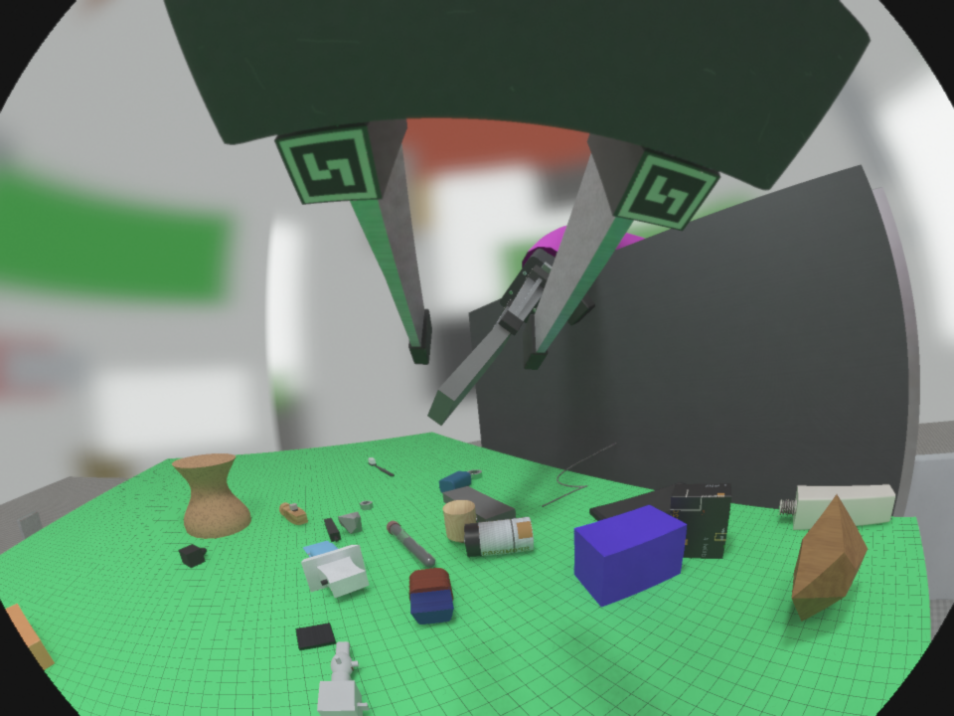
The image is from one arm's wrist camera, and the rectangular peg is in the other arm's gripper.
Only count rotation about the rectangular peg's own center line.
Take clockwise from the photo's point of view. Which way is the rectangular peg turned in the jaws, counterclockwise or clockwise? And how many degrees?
counterclockwise, 7°
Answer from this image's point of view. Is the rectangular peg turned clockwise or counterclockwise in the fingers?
counterclockwise
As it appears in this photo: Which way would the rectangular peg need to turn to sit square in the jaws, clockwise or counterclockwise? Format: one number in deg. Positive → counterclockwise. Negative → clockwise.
-7
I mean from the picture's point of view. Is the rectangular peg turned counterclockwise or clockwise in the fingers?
counterclockwise
